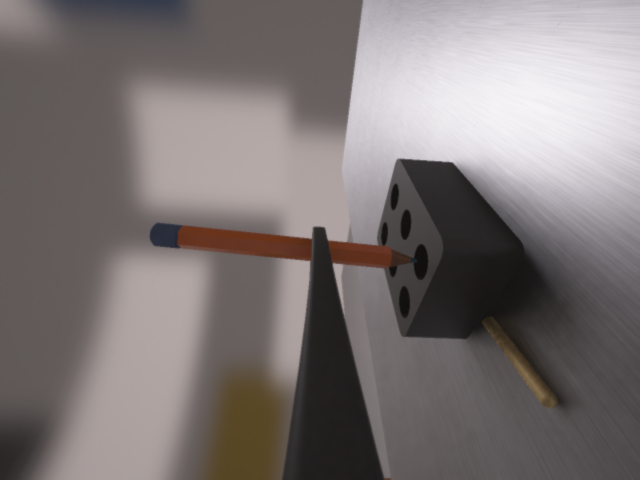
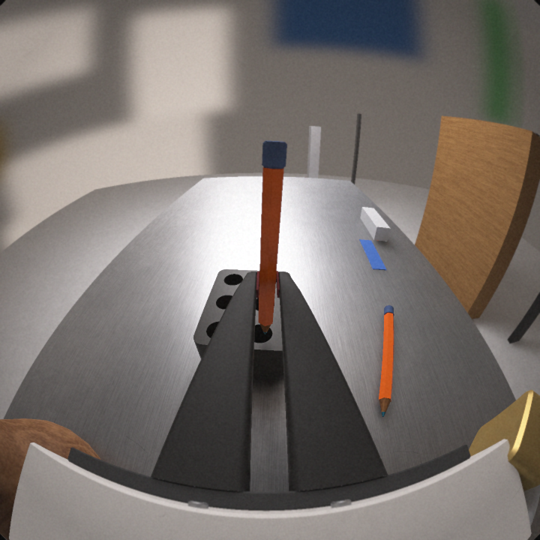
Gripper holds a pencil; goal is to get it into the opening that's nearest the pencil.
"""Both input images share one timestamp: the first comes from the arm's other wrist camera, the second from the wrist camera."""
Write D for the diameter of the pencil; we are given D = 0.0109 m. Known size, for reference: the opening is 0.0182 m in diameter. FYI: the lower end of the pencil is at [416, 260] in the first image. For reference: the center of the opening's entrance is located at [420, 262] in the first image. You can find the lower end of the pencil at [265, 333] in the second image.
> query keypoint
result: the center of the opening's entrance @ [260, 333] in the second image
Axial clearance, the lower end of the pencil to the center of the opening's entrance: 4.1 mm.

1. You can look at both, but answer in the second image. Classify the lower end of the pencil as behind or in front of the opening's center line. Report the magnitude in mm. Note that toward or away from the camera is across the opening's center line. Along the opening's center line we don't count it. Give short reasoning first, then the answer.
The second image: leading end at [265, 333], opening at [260, 333]
The first image: leading end at [416, 260], opening at [420, 262]
Let g be the gap along the axis, d the offset away from the second image's camera, and s the offset to the right in the second image
s ≈ 3.6 mm
In the second image it looks -0.5 mm out along the axis: 0.64 g + 0.77 d - 0.01 s = -0.5
In the first image it looks 1.8 mm out along the axis: 0.92 g + 0.31 d - 0.22 s = 1.8
Solving: g = 4.2 mm, d = -4.1 mm
Answer: In front, 4.1 mm
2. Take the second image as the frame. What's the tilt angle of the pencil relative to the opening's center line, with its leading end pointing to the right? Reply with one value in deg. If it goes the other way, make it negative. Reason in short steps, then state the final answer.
Leading end at [265, 333]
50 mm back along its center line: [268, 276]
If it were straight, that would be at [264, 277]
The difference has a component of 4.0 px to the right
At about 1.76 px/mm, that's 4.0 / 1.76 = 2.3 mm
Its tail end leans asin(2.3 / 50) = 3° that way, so its leading end points to the left
Answer: -3
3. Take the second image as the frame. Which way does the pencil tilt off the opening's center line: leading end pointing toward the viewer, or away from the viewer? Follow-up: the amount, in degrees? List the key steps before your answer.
If it were straight, the pencil would be seen about 40° from end-on
It's seen about 41° from end-on
Its tail end leans 41 - 40 = 1° away from the viewer, so its leading end points toward the viewer
Answer: Toward, 1 deg
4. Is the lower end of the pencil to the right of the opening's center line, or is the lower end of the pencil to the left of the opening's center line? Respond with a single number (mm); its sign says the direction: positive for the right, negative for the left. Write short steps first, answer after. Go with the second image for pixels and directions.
Leading end at [265, 333], opening at [260, 333]
Gap along the axis ≈ 4.1 mm
Pushed straight in, it lands at [265, 337]
Its miss has a component of 5.0 px to the right
Scale that way ≈ 1.38 px/mm
Offset = 5.0 / 1.38 = 3.6 mm
Answer: 3.6
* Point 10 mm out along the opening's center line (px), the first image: [400, 261]
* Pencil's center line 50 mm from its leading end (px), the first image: [313, 250]
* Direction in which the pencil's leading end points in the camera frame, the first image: [0.99, 0.10, 0.06]
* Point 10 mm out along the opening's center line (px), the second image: [259, 324]
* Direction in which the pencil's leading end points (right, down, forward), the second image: [-0.05, 0.83, 0.55]
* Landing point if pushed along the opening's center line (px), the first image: [425, 261]
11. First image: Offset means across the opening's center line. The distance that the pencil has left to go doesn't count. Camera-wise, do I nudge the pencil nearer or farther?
farther
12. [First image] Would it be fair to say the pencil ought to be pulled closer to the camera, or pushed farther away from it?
pushed
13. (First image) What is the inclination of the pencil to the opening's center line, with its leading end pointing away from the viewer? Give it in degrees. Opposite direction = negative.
1
